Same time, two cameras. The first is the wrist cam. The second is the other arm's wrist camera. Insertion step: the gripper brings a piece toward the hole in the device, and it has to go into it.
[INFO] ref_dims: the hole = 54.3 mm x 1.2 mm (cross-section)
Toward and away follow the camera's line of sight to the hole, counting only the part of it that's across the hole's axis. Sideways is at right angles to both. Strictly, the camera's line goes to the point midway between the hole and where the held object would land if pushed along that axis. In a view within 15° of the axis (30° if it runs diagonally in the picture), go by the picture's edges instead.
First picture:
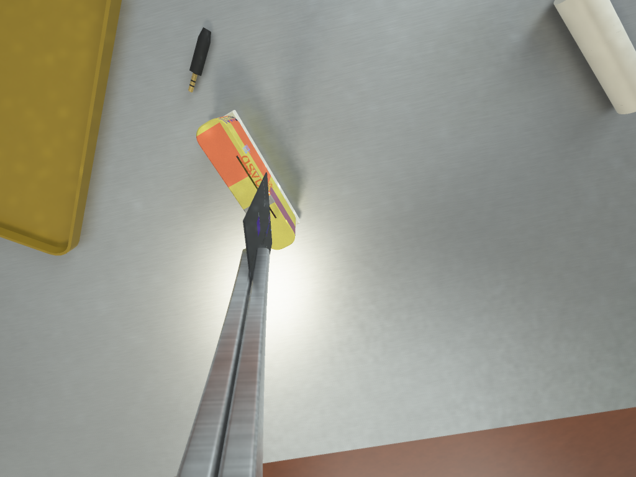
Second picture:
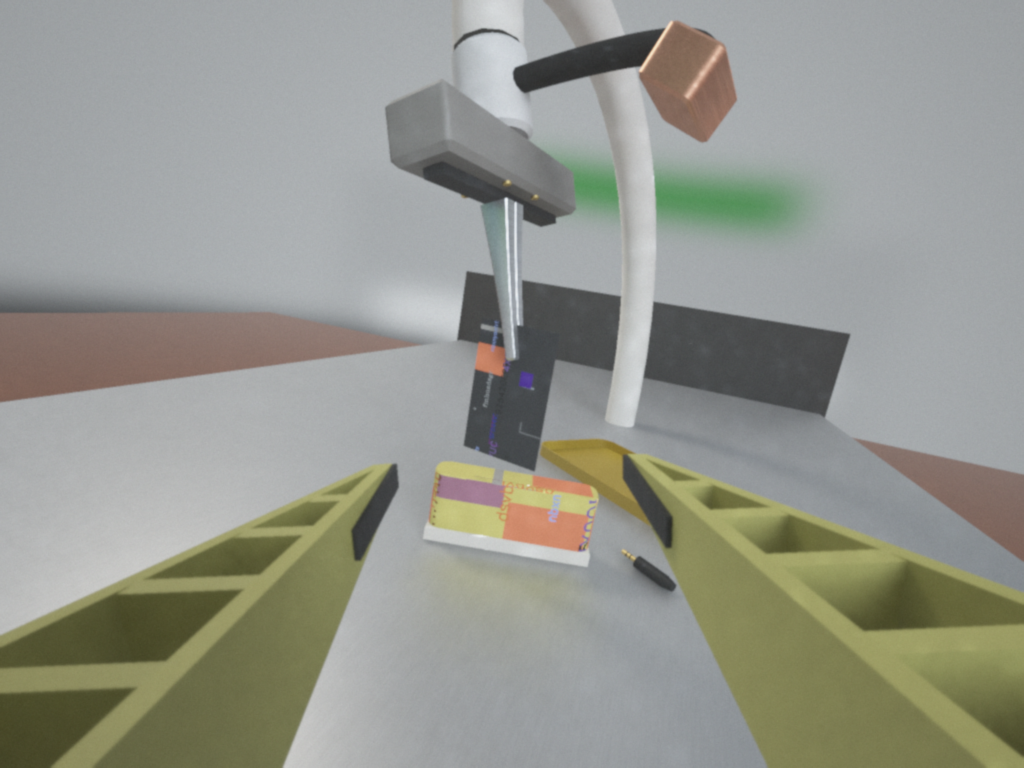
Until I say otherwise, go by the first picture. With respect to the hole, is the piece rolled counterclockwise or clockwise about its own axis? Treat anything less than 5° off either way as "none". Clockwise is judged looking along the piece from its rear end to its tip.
Clockwise

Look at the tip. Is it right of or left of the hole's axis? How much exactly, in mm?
Right, 13.3 mm

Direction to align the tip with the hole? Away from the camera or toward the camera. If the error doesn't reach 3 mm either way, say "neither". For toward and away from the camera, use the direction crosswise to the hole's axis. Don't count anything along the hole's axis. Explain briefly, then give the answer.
The first picture: tip at [269, 209], hole at [257, 188]
The second picture: tip at [497, 458], hole at [515, 482]
Let g be the gap along the axis, d the offset away from the first picture's camera, and s the offset to the right in the first picture
s ≈ 13.3 mm
In the first picture it looks 9.4 mm out along the axis: 0.31 g + 0.95 d - 0.09 s = 9.4
In the second picture it looks 13.1 mm out along the axis: 0.92 g + 0.29 d - 0.25 s = 13.1
Solving: g = 16.0 mm, d = 5.9 mm
So: Toward
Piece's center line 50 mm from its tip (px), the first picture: [260, 240]
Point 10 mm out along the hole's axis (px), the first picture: [255, 192]
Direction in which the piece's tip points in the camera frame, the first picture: [-0.03, -0.45, 0.89]
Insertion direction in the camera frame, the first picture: [-0.03, -0.45, 0.89]
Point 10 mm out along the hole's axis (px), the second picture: [518, 468]
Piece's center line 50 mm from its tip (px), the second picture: [510, 382]
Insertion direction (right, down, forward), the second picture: [-0.16, 0.96, 0.21]
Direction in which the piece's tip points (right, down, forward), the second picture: [-0.16, 0.96, 0.21]
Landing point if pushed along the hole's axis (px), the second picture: [494, 481]
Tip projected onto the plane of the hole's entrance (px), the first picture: [271, 202]

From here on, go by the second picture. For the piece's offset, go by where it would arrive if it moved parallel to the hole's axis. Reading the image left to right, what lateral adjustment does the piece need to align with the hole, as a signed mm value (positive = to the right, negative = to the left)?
+14.1 mm

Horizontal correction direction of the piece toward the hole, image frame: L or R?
R
